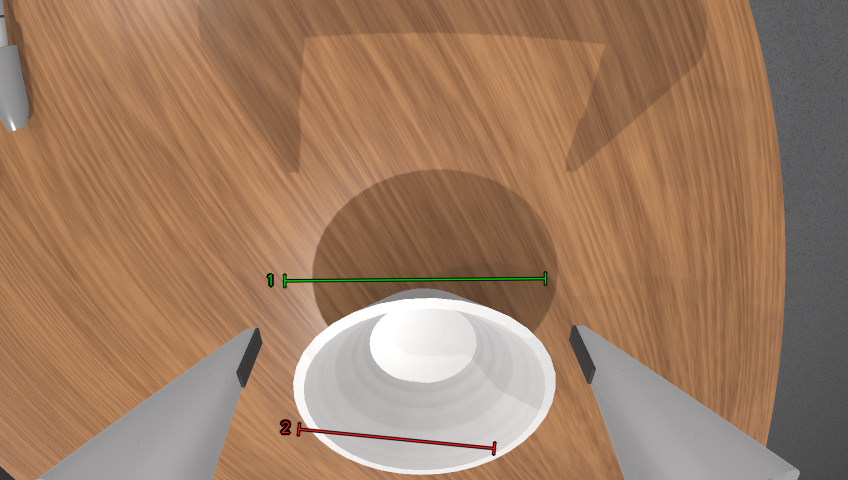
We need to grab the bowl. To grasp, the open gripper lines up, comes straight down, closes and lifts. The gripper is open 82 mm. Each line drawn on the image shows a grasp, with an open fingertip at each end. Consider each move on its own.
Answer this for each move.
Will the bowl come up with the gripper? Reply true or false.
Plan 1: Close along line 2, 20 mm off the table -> false
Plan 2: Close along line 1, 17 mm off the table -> false
